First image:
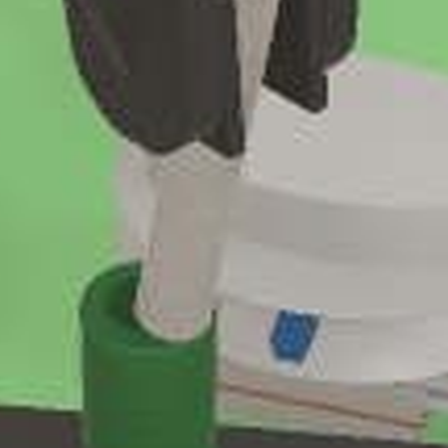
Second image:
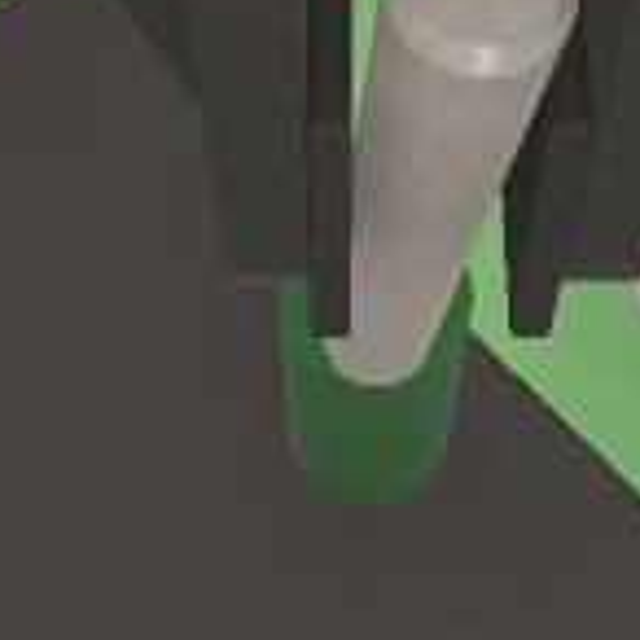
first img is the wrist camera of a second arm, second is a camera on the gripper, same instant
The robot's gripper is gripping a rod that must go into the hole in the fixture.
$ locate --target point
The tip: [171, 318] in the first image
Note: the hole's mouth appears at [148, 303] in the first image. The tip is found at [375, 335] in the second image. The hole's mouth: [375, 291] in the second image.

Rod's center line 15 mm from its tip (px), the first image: [191, 217]
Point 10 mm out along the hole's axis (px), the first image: [147, 230]
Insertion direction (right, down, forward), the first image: [0.01, 0.79, 0.61]
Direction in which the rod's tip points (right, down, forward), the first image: [-0.12, 0.72, 0.68]
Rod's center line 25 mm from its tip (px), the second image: [406, 233]
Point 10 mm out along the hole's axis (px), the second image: [378, 231]
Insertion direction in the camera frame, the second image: [0.00, 0.45, 0.90]
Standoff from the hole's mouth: 0.7 mm
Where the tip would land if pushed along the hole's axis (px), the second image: [375, 339]
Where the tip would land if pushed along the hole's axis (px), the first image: [171, 322]

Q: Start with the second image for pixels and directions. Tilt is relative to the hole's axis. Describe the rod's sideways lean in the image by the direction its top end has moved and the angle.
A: Right, 3°

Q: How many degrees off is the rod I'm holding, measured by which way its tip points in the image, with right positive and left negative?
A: -3°

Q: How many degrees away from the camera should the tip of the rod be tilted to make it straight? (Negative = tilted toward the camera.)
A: -9°

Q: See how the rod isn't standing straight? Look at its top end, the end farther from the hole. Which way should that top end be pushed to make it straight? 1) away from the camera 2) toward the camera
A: 1

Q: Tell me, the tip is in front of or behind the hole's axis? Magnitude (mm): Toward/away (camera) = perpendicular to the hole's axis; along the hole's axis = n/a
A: In front, 3.9 mm

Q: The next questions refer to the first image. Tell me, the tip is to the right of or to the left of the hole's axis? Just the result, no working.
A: Right
